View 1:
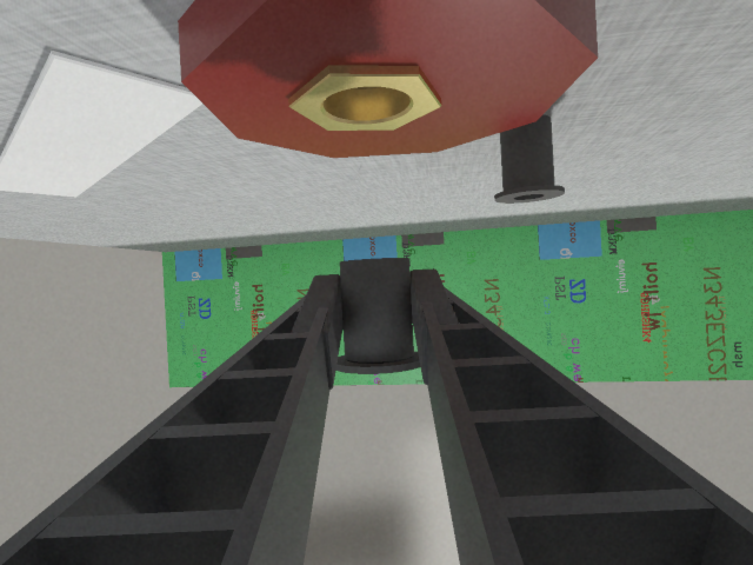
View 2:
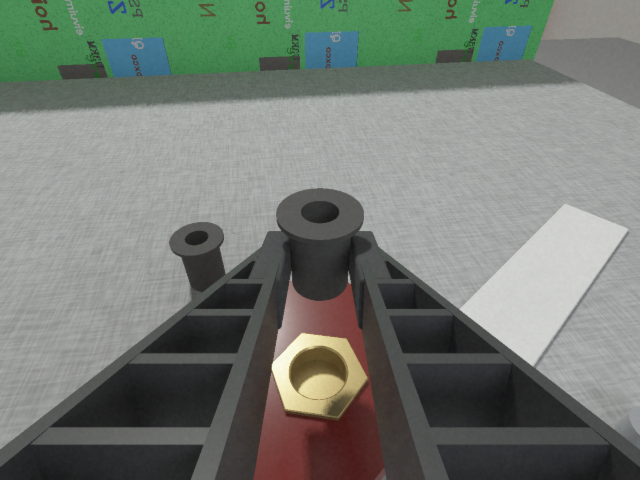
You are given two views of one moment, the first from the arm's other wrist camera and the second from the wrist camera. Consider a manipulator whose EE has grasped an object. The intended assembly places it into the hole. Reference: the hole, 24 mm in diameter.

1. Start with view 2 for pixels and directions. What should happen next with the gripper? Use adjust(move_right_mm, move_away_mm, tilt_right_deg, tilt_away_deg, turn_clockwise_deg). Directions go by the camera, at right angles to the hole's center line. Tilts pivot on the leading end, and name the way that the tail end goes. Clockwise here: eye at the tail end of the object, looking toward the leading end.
adjust(-0.6, -13.9, 0, 0, 0)

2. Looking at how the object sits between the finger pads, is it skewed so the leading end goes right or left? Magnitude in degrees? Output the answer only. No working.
Left, 0.1 degrees
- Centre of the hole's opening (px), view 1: (367, 107)
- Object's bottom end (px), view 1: (374, 260)
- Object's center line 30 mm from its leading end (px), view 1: (379, 357)
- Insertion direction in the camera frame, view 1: [-0.05, -1.00, 0.00]
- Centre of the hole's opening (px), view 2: (318, 371)
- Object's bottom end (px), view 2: (319, 279)
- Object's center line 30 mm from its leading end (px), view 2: (320, 216)
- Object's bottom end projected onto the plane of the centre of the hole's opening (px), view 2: (319, 343)
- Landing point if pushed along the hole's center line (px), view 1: (366, 125)

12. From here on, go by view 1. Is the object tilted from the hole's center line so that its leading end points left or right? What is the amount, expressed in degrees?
0.0 degrees
